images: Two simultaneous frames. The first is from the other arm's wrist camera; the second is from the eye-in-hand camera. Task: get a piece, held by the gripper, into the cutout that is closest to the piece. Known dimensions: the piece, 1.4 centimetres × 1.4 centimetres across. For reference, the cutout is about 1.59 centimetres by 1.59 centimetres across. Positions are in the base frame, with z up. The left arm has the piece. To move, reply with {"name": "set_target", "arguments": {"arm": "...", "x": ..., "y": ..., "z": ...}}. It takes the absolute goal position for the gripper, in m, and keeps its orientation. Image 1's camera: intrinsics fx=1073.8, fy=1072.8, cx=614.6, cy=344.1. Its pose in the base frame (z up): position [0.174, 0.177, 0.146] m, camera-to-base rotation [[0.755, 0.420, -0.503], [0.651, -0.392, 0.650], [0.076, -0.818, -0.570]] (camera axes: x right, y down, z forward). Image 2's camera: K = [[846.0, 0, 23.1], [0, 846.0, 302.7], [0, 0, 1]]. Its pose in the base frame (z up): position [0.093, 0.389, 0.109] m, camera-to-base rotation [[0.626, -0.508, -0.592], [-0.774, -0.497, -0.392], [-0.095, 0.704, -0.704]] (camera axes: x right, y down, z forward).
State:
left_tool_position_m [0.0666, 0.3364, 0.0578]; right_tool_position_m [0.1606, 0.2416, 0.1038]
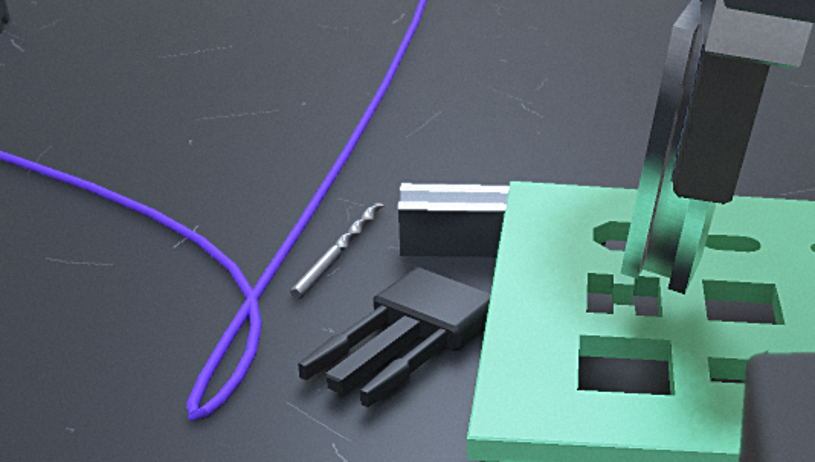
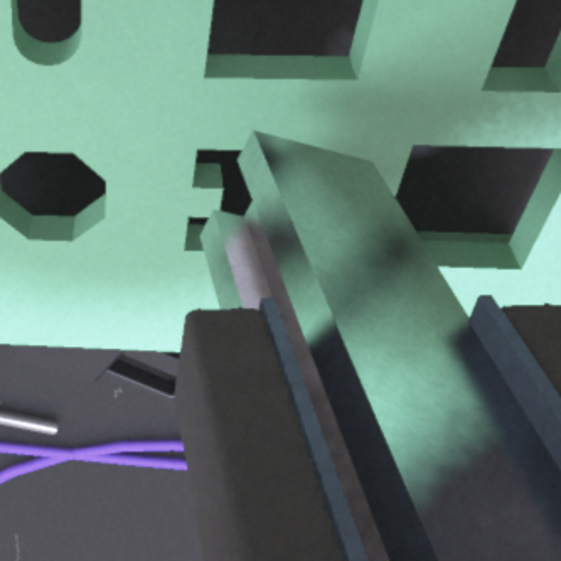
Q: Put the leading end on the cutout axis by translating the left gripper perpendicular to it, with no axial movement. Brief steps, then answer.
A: Now at [0.0666, 0.3364, 0.0578]
Move by [-0.0061, -0.0038, 0.0000]
x: 0.0666 - 0.0061 = 0.0605
y: 0.3364 - 0.0038 = 0.3326
z: 0.0578 + 0.0000 = 0.0578
Final answer: {"name": "set_target", "arguments": {"arm": "left", "x": 0.0605, "y": 0.3326, "z": 0.0578}}
